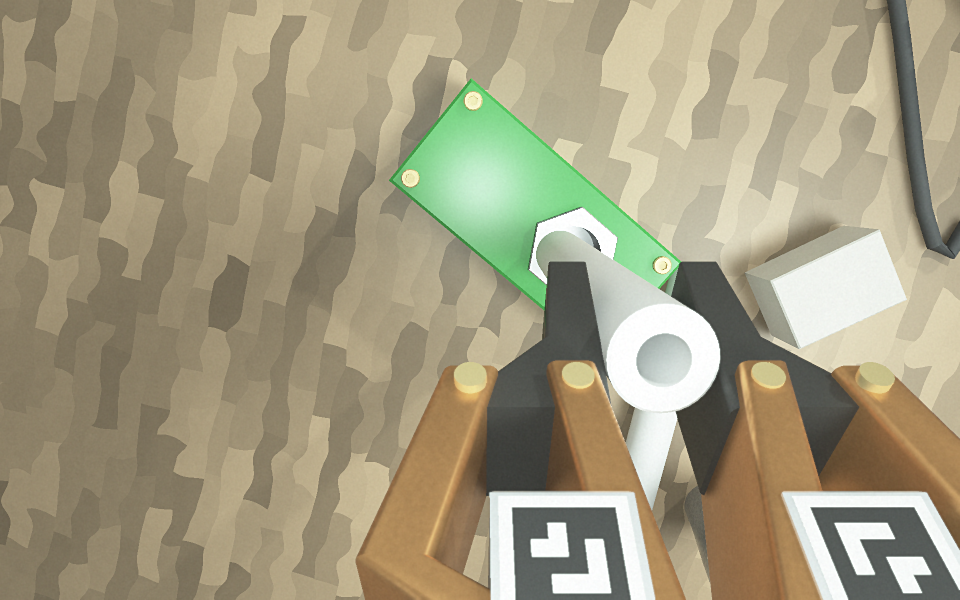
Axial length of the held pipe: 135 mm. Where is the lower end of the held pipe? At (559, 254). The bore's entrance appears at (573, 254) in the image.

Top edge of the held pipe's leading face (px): (560, 230)
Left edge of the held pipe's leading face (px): (535, 254)
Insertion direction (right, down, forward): [0.00, -0.17, 0.99]
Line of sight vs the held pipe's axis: 9.2 deg
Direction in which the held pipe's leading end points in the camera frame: [0.01, -0.18, 0.98]
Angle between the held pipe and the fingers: 31.1 deg
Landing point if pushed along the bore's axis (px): (559, 254)
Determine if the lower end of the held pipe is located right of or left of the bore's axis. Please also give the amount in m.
Left, 0.0047 m
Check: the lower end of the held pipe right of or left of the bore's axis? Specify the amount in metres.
Left, 0.0047 m
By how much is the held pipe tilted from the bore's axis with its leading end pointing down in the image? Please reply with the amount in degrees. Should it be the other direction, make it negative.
-0.9
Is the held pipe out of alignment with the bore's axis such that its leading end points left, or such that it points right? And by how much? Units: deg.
Right, 0.3 deg
